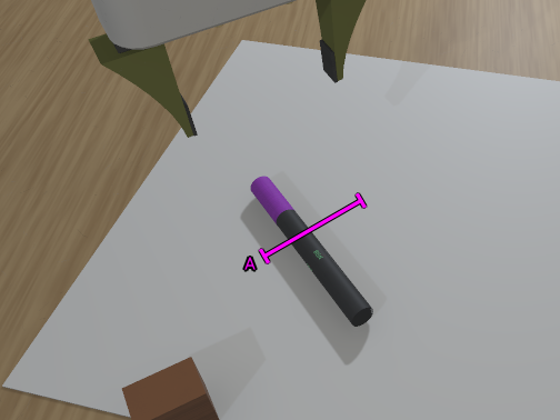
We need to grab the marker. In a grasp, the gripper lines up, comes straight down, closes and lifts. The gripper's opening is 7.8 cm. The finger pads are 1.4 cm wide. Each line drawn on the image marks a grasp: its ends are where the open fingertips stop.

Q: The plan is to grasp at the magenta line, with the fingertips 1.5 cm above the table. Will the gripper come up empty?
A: Yes.
